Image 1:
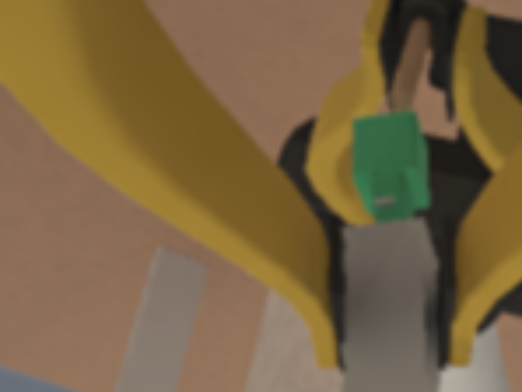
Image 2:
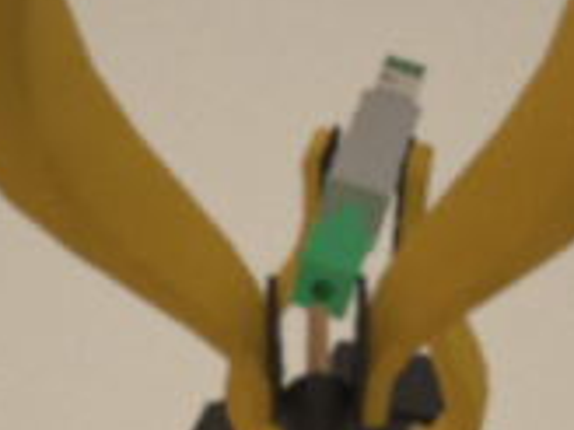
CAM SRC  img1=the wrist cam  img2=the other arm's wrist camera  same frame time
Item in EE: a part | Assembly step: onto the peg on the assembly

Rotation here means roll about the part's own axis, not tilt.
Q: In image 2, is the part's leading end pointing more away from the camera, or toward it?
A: Toward

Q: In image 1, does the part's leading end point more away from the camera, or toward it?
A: Away

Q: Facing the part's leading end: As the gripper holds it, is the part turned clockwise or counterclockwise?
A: Clockwise

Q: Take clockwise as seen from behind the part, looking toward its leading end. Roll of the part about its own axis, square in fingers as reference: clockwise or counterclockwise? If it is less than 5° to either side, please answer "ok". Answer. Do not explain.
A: Counterclockwise
